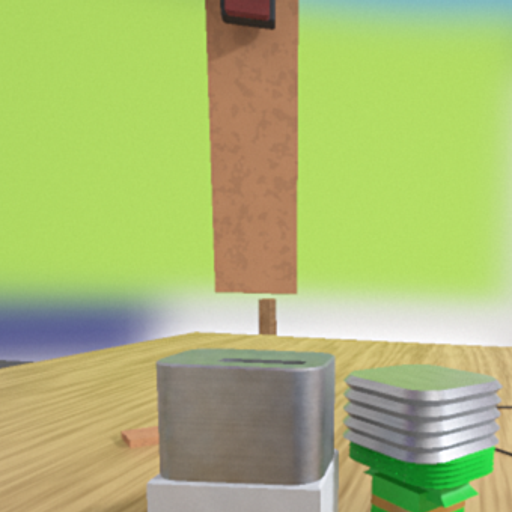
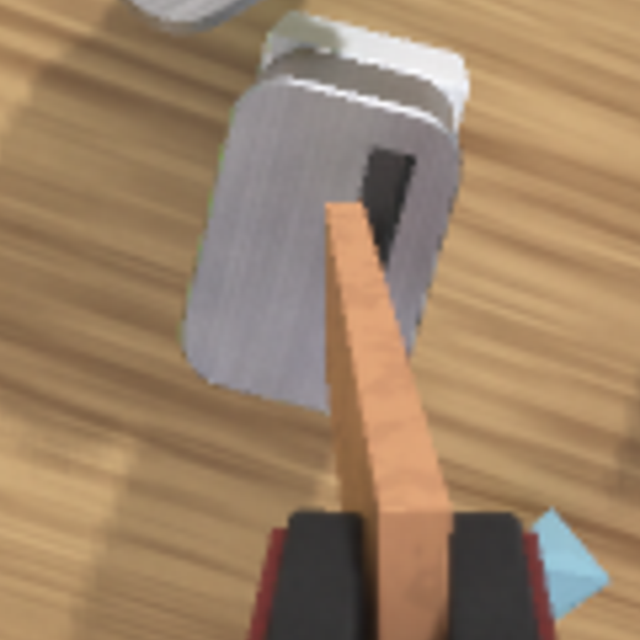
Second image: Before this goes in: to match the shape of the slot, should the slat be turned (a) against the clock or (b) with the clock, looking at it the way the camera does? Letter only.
b

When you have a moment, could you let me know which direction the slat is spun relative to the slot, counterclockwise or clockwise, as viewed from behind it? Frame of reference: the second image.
Counterclockwise

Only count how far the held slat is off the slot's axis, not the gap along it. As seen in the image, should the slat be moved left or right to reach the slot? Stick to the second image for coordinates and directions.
Right

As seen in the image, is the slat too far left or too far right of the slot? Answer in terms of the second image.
Too far left

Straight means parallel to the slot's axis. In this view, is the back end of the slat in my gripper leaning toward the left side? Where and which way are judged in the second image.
No

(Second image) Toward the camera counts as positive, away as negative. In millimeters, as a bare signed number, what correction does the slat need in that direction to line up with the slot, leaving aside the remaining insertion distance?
2.3
